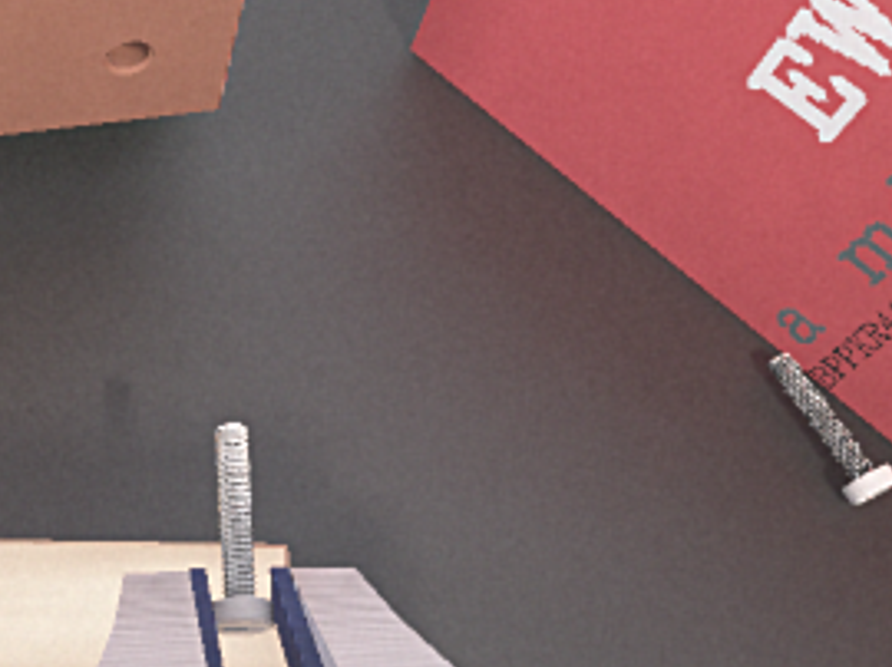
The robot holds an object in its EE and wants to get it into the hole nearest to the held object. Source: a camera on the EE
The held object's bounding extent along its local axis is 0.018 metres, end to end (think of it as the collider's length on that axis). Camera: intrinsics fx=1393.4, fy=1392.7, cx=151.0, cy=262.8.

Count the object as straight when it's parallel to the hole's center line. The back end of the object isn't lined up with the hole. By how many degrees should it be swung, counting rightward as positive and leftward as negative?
+10.9°

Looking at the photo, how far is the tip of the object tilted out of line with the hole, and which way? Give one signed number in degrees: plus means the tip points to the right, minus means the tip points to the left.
10.9°

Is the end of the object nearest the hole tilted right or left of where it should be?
right
